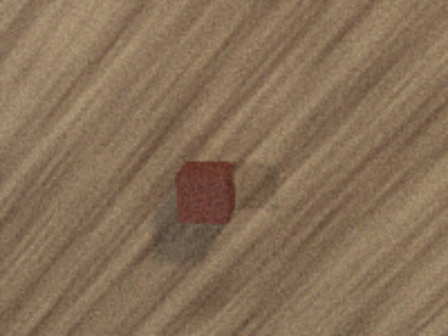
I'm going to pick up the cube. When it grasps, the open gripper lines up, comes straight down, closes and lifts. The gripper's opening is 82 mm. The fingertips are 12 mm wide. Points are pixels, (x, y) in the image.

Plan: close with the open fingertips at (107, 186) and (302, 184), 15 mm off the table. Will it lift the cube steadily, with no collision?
Yes
